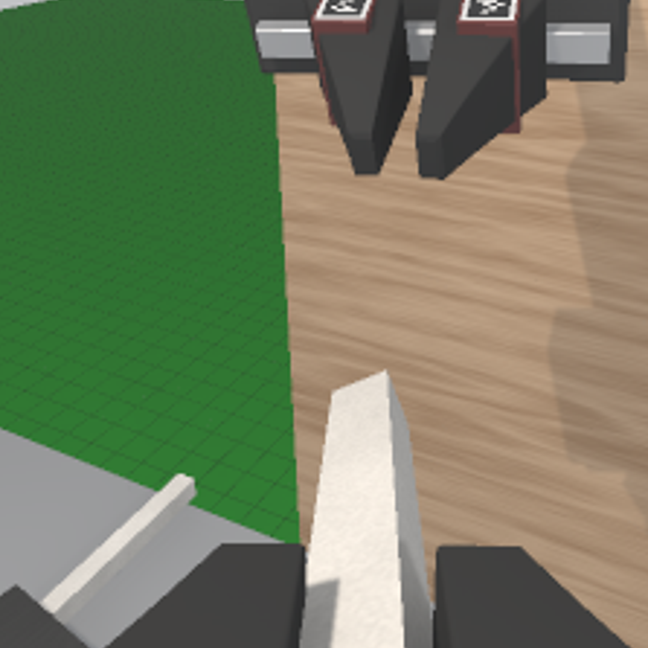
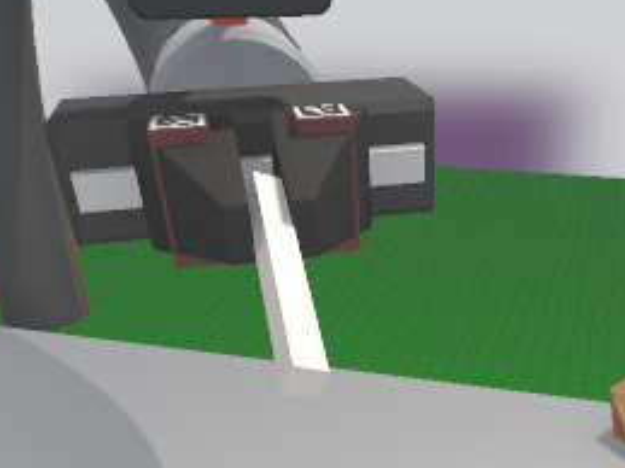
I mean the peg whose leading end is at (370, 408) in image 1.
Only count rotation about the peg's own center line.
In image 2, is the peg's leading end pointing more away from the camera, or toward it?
toward
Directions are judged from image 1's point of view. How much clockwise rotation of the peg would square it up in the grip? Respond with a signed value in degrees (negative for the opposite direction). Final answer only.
22.3
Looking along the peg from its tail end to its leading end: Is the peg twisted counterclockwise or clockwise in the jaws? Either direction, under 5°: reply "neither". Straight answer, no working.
counterclockwise
